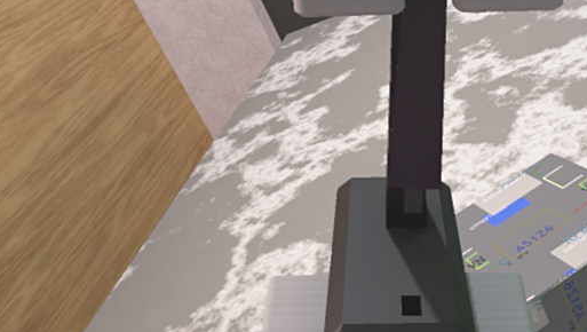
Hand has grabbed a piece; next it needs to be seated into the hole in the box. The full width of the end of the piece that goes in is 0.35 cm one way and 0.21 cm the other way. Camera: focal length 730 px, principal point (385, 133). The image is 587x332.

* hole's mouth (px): (411, 305)
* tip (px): (412, 205)
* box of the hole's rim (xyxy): [400, 295, 422, 316]
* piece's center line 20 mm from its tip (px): (421, 51)
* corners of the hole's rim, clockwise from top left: (400, 295), (420, 295), (422, 315), (401, 316)
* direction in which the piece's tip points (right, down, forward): [-0.03, 0.89, 0.45]
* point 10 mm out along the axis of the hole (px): (412, 240)
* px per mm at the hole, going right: 7.8
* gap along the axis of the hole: 1.3 cm
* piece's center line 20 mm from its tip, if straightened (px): (414, 51)
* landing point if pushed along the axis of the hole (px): (411, 293)
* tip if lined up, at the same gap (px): (412, 216)

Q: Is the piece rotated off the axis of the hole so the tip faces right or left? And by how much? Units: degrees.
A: left, 2 degrees

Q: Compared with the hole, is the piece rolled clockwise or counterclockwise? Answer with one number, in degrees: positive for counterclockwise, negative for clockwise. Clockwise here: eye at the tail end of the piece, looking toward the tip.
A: -3

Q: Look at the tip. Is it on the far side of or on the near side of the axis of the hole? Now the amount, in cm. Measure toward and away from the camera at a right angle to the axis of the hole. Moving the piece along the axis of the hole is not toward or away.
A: far side, 0.2 cm

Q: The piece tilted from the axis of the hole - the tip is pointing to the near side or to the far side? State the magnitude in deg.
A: 0 degrees
